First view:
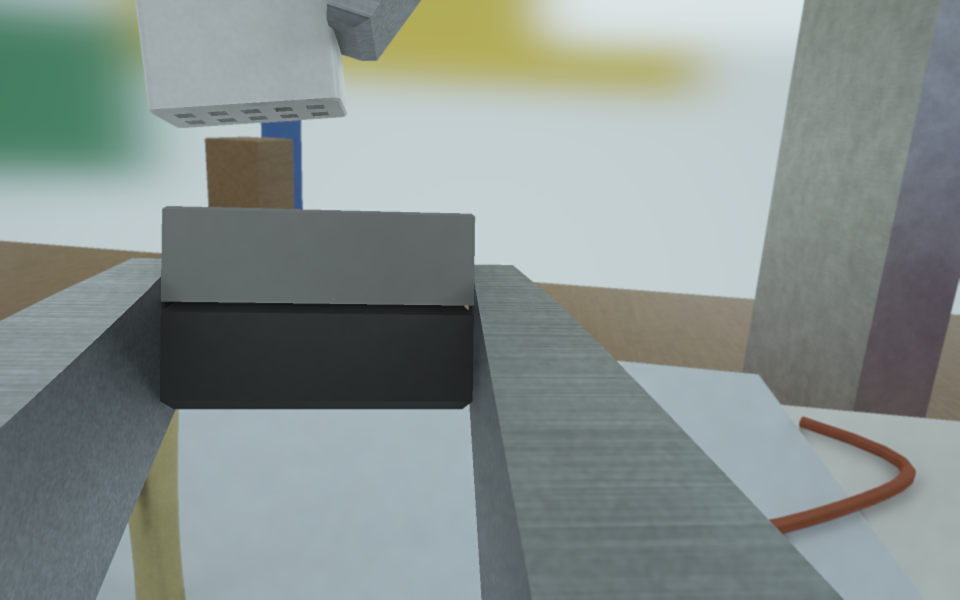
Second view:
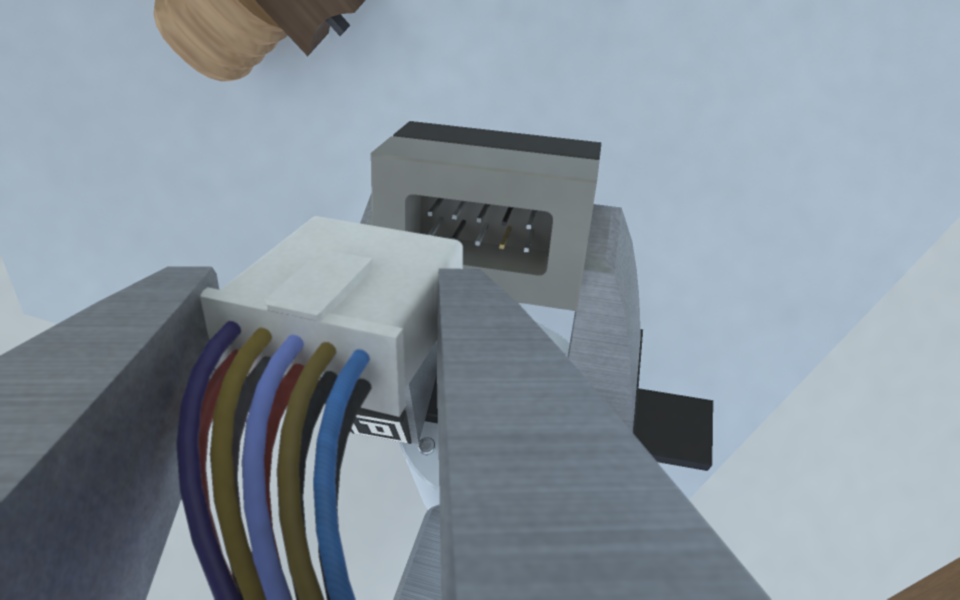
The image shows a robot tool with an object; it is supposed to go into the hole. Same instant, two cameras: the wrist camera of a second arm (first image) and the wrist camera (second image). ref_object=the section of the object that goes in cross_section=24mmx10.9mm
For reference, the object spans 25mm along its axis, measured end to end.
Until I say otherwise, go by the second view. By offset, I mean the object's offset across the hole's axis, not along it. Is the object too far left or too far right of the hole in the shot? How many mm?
Left, 10.9 mm

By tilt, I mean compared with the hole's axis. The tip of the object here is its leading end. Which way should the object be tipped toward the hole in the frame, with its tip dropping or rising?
dropping

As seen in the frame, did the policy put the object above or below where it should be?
Above

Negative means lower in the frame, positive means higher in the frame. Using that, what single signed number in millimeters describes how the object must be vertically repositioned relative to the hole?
-1.0 mm

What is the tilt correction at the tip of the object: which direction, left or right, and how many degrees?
Left, 6.4°

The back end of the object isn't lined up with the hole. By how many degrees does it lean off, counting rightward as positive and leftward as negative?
-6.4°

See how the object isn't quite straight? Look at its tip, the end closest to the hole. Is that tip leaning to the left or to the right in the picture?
Right
